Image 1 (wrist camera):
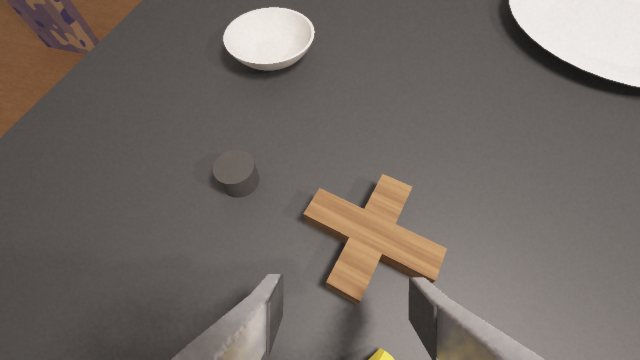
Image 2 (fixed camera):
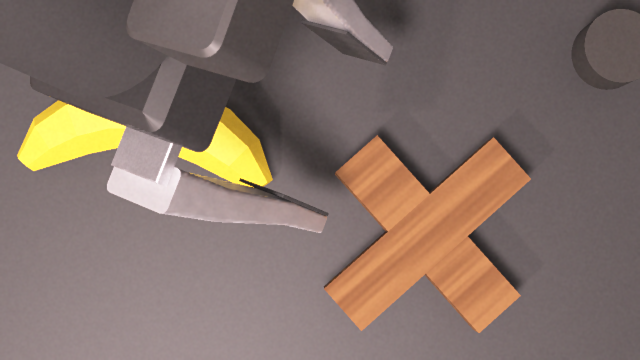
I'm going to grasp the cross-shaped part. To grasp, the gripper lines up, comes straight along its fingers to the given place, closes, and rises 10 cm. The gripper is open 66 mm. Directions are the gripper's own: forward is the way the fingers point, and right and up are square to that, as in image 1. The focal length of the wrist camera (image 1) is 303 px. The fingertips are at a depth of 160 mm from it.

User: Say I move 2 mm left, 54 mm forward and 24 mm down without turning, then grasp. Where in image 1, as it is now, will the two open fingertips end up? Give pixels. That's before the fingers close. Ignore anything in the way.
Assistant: (291, 300) and (385, 302)

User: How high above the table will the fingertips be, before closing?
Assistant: 10 mm

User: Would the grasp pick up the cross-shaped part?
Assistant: No.

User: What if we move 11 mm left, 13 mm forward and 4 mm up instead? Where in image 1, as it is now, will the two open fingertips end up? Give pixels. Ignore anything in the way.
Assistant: (268, 278) and (383, 281)

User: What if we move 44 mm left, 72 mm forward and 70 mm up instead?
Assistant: (242, 168) and (327, 169)

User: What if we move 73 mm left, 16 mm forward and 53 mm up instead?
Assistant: (165, 191) and (276, 193)

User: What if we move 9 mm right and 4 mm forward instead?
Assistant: (301, 292) and (423, 295)

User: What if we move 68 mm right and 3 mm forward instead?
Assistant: (411, 296) and (536, 299)

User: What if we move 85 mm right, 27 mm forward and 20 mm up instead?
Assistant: (428, 250) and (538, 252)

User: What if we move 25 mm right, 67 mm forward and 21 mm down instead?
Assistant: (329, 290) and (417, 292)
